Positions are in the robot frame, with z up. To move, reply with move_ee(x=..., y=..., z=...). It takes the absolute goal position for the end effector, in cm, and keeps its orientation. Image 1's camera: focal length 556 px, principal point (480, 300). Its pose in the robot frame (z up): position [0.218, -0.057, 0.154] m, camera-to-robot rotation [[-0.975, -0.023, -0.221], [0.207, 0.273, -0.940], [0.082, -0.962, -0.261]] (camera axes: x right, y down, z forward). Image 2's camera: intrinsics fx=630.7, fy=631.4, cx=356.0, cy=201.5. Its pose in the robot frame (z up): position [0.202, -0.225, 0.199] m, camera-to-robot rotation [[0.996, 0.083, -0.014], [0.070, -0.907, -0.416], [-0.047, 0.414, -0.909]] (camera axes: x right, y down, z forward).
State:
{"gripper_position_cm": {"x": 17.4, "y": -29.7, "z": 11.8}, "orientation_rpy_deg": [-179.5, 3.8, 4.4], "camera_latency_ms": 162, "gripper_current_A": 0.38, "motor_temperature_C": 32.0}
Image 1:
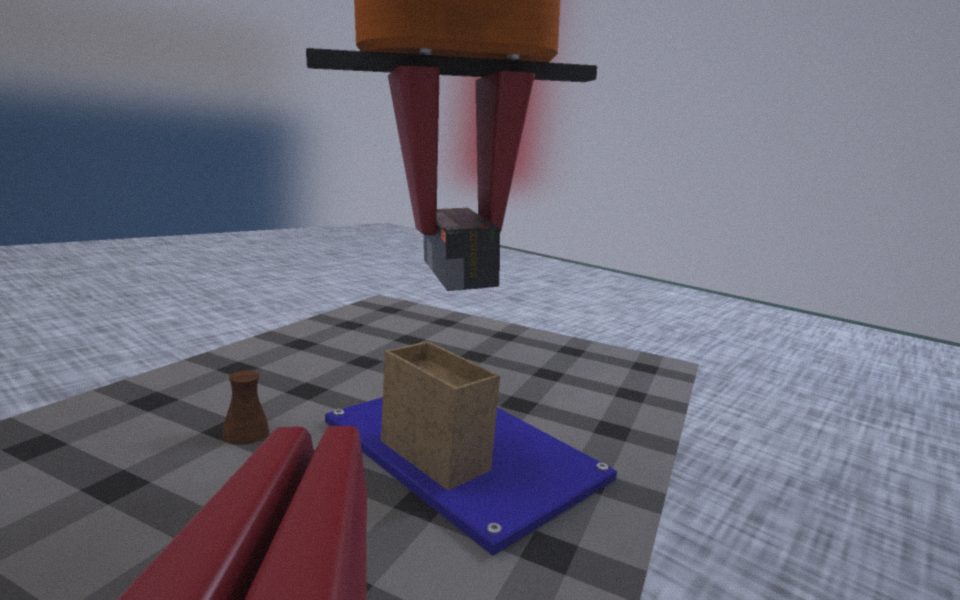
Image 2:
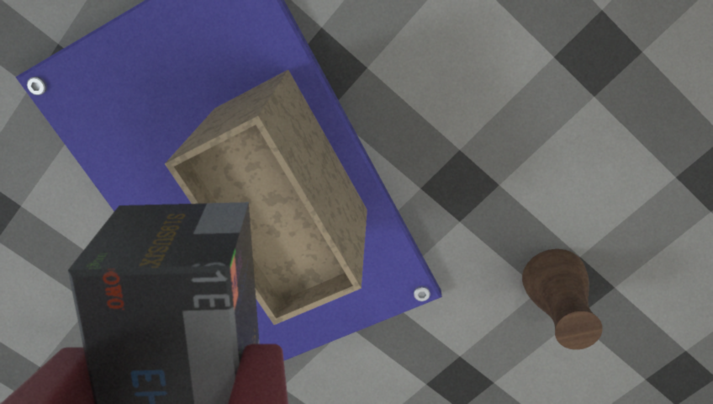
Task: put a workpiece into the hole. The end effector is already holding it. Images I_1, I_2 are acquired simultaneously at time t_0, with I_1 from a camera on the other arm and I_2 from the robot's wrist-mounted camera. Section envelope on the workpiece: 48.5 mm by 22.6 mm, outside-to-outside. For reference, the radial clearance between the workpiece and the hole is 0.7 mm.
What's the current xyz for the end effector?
{"x": 17.4, "y": -29.7, "z": 11.8}
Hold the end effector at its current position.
move_ee(x=17.4, y=-29.7, z=11.8)
